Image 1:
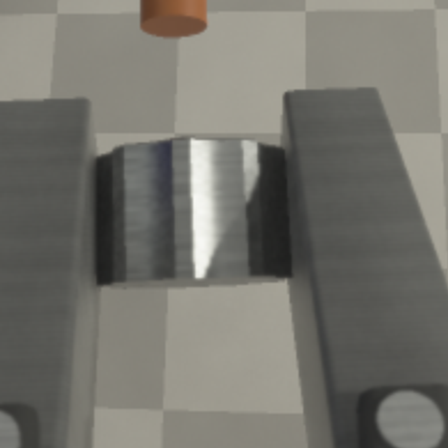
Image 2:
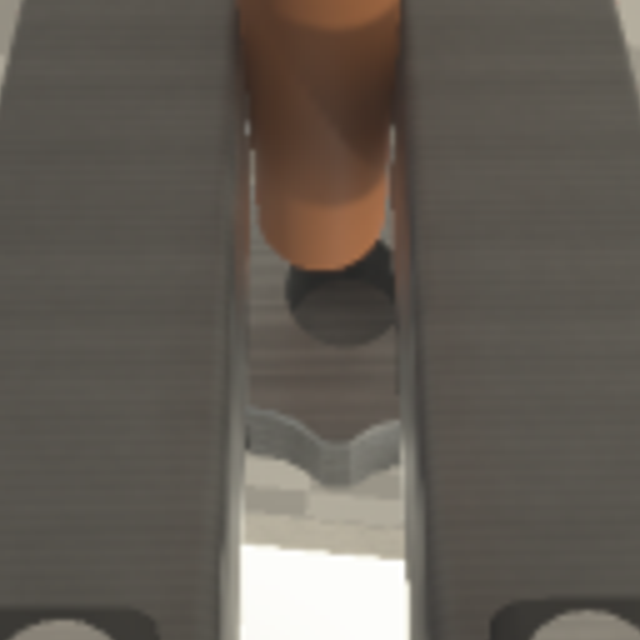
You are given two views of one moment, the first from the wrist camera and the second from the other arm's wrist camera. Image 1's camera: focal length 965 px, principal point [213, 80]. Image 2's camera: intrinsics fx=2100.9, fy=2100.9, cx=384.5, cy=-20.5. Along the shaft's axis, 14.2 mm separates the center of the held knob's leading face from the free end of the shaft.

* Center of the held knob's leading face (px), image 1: [190, 154]
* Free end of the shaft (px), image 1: [173, 26]
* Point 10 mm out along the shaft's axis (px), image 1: [175, 116]
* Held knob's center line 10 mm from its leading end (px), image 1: [194, 252]
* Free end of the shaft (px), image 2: [321, 209]
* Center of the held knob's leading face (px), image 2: [345, 287]
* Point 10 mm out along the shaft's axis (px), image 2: [321, 265]
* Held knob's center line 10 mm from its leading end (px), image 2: [346, 329]
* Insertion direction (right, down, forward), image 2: [0.02, -0.44, -0.90]
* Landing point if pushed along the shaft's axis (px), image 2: [347, 209]
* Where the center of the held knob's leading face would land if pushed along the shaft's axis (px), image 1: [187, 26]
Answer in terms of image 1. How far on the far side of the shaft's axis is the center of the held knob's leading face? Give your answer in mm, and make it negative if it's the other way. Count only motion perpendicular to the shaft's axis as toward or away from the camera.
-0.1
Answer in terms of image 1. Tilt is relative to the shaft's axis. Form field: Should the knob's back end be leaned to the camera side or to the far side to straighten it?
The back end should be leaned 2° to the camera side.
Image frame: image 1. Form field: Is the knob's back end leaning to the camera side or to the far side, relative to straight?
The back end leans 2° to the far side.
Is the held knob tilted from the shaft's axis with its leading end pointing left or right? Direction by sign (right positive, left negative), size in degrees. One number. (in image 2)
-1
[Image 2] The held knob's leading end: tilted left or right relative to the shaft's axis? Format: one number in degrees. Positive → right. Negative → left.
-1
